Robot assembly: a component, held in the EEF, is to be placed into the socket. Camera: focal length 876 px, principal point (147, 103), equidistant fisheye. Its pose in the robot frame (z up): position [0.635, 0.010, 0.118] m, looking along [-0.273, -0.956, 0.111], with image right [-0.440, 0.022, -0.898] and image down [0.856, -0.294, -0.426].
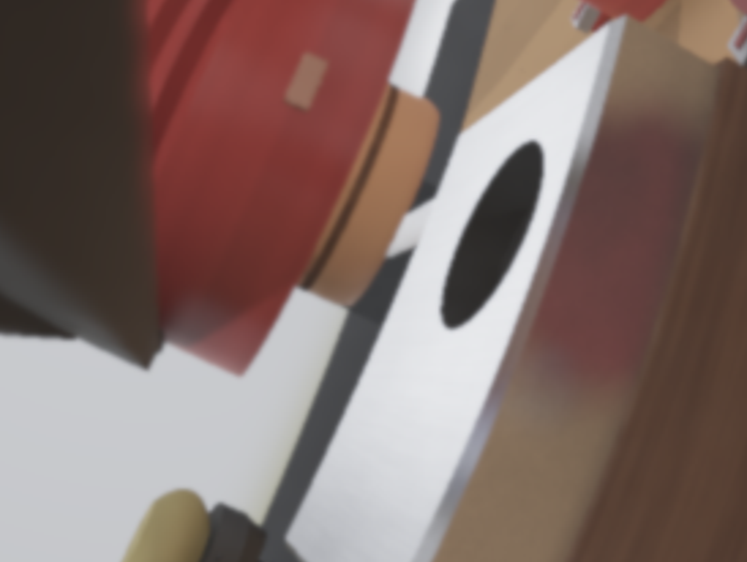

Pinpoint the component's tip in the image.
(392, 207)
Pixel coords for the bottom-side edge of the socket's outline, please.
(444, 328)
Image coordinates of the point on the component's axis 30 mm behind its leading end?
(190, 116)
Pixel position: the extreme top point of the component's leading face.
(435, 110)
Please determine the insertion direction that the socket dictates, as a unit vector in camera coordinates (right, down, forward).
[0.90, 0.43, -0.11]
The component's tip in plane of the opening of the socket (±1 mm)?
no
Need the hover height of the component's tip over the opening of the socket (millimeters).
19 mm
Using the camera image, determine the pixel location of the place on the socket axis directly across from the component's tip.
(383, 182)
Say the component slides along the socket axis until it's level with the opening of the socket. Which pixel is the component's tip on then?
(511, 264)
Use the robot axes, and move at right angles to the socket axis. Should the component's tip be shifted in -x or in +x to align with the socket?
-x
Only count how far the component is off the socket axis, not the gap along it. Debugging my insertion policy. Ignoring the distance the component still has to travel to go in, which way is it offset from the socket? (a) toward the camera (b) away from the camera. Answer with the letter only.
a
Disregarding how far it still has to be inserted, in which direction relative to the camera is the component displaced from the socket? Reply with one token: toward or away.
toward
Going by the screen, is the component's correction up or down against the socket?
The correction is up on the screen.
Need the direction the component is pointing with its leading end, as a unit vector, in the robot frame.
[0.00, 0.06, -1.00]
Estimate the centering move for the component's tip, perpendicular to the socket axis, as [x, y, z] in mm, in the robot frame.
[-7.0, -13.6, 0.0]
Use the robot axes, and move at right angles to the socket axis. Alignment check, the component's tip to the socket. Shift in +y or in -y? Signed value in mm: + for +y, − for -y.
-14
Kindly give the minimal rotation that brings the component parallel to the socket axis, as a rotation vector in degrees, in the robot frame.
[-4, 0, 0]
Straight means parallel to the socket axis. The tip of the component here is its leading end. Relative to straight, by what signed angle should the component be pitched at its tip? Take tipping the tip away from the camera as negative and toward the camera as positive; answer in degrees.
-3.4°
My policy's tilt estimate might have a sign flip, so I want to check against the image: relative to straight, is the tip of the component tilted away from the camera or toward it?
The tip is tilted toward the camera.
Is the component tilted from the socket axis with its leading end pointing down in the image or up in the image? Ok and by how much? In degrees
up, 1.0 degrees
